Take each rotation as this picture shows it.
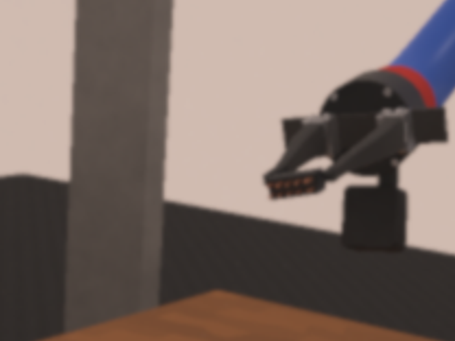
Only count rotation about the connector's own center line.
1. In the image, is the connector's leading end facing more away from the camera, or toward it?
Toward
